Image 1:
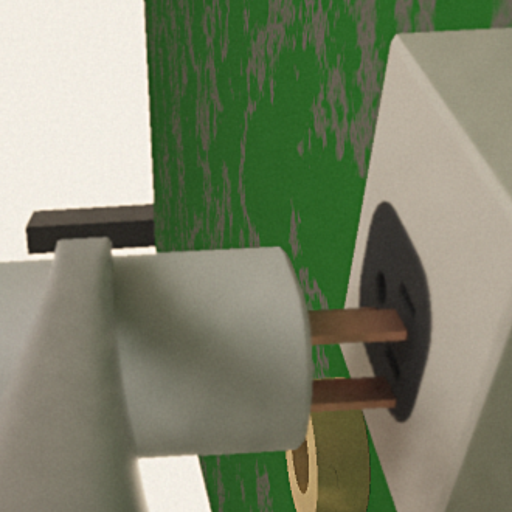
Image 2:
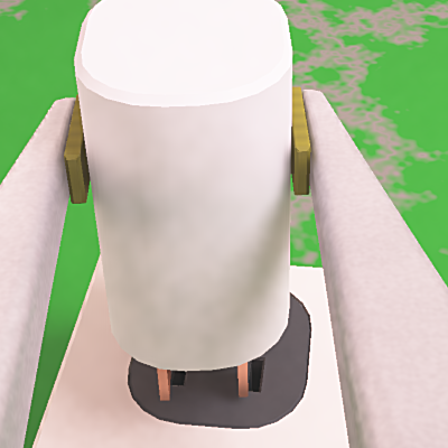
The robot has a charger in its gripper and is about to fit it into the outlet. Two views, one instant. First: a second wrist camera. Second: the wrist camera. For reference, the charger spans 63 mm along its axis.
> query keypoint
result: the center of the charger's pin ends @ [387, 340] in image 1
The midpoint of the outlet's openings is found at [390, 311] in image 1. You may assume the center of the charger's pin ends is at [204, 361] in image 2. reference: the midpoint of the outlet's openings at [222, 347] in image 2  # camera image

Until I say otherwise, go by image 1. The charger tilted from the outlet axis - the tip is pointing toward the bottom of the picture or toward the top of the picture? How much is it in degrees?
1 deg down
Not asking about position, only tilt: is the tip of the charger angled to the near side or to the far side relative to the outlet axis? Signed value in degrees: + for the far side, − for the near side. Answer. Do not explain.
-1
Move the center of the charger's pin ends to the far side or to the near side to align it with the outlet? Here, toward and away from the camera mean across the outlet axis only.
far side
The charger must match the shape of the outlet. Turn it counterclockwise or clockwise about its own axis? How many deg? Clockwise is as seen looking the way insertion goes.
9 deg clockwise
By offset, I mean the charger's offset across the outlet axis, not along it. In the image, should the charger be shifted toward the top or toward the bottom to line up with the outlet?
Toward the top
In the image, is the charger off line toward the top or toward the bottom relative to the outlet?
Toward the bottom
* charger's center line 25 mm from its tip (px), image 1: [232, 349]
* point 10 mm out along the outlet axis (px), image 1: [329, 315]
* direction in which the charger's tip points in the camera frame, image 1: [1.00, -0.06, 0.02]
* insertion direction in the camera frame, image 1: [1.00, -0.07, 0.04]
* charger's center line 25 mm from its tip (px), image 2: [197, 250]
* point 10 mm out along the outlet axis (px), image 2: [220, 307]
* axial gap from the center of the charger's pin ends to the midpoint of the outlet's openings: 1.2 mm
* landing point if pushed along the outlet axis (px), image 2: [204, 365]
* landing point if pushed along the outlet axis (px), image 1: [395, 339]
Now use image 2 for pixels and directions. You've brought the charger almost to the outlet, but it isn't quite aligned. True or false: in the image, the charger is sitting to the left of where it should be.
True
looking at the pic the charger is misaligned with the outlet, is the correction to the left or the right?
to the right
